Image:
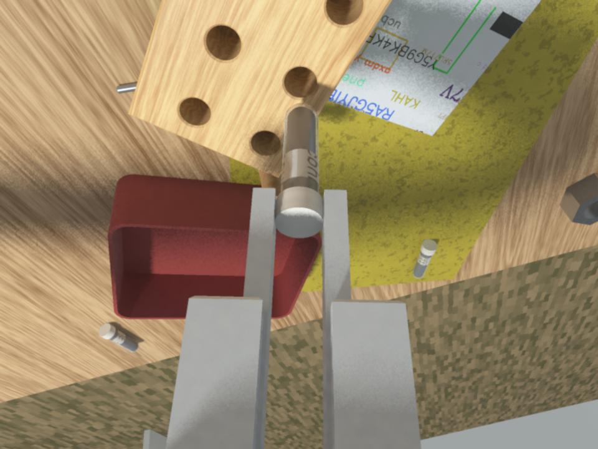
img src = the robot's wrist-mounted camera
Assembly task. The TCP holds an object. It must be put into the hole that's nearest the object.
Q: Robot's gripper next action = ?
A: Swing the object's rear end 8° toward the camera, pivoting on its tip. Move the object 0.6 mm left and 5.1 mm toward the camera. Then guide it straight in.
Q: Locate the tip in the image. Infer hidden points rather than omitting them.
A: (301, 115)
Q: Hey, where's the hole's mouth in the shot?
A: (300, 83)
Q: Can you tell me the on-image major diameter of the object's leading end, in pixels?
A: 29 px
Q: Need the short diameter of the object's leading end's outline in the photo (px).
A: 24 px
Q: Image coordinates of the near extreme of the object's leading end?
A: (301, 103)
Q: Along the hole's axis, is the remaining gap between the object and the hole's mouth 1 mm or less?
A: No
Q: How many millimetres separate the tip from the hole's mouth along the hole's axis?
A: 12.6 mm
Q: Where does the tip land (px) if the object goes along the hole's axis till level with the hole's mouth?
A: (301, 97)
